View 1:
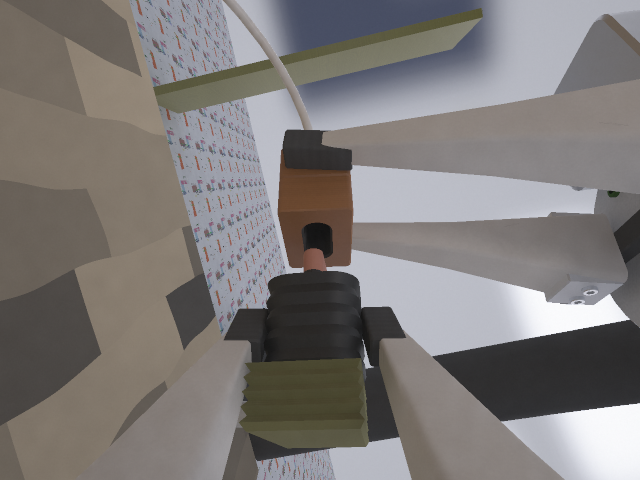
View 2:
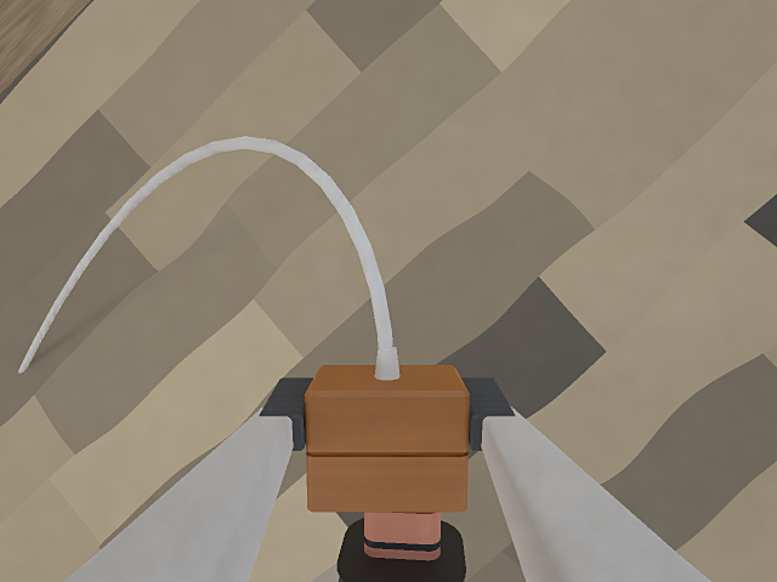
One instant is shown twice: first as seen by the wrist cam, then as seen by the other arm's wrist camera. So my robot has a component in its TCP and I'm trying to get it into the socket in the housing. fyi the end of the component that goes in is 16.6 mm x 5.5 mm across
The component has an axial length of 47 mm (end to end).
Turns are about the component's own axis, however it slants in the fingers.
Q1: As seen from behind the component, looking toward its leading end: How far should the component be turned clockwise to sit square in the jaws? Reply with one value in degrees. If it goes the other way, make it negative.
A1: 8

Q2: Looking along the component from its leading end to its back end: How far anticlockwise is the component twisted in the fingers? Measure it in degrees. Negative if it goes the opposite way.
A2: -8

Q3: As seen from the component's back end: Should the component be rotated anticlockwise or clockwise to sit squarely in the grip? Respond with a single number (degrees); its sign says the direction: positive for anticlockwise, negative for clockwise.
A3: -8

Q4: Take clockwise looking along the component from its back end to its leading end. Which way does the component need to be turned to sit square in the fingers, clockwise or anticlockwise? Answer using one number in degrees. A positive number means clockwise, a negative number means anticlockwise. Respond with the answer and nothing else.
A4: 8

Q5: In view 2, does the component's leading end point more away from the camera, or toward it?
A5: toward
